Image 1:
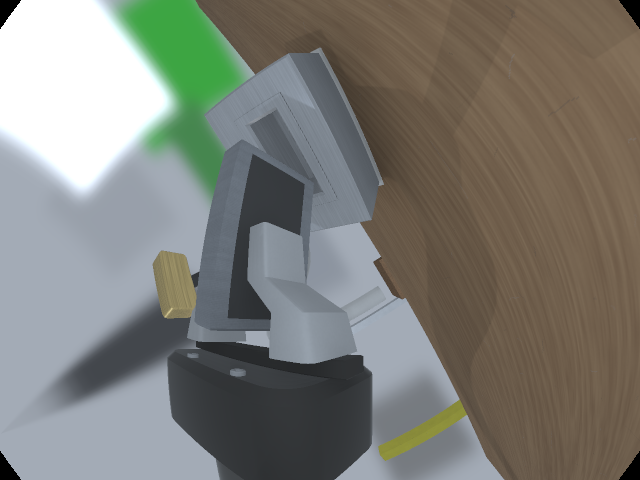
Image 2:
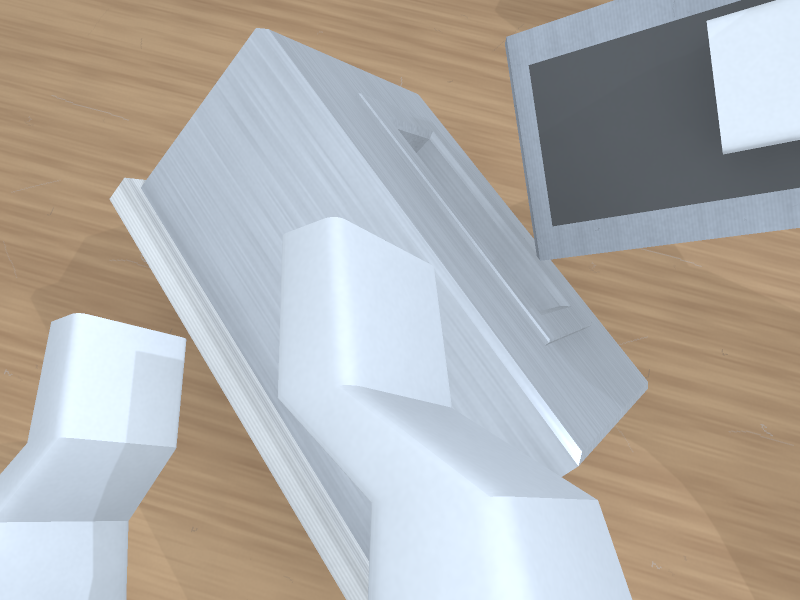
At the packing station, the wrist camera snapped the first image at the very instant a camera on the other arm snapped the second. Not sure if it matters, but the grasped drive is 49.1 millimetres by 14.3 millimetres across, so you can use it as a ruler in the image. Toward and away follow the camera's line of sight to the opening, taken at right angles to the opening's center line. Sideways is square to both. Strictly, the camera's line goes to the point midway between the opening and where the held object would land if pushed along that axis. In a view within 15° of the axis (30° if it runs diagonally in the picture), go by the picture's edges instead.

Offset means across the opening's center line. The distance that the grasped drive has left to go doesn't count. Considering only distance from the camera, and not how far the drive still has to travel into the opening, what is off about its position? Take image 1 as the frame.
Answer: It is too close to the camera
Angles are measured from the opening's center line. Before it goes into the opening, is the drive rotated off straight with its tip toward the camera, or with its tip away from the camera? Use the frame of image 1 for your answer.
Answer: It's rotated with its tip toward the camera.
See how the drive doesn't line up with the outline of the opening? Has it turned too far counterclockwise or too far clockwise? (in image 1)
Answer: counterclockwise
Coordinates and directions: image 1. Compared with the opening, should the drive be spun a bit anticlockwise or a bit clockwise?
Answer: clockwise
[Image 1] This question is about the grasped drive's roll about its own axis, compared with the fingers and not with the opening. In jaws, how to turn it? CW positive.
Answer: +2°
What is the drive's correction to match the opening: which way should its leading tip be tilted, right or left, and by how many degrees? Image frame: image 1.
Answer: Right, 29 degrees
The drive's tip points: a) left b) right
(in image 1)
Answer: a
